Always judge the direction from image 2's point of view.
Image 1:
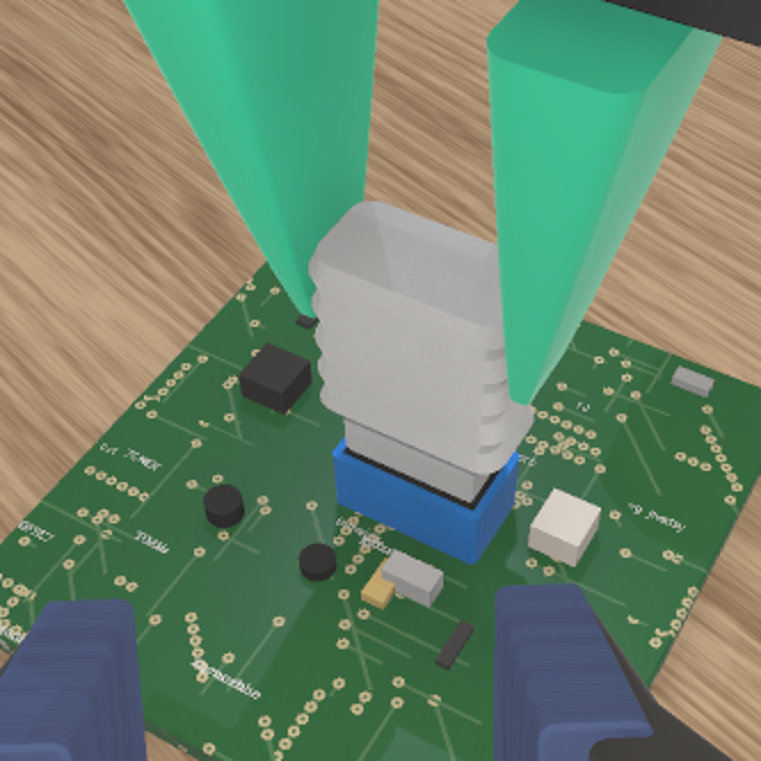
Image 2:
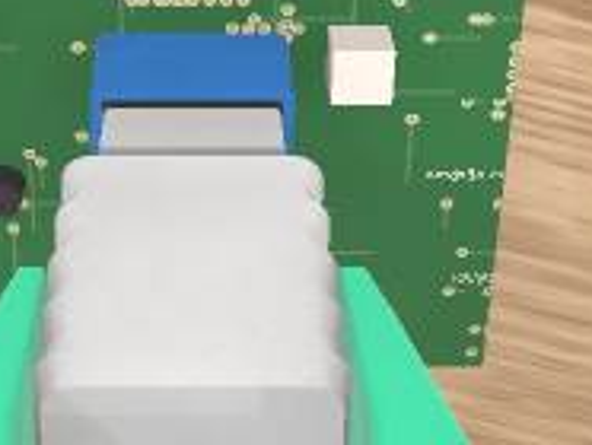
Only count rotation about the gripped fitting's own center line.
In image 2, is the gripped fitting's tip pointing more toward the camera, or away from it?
Away

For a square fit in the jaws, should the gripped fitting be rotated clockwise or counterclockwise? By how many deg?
0 degrees
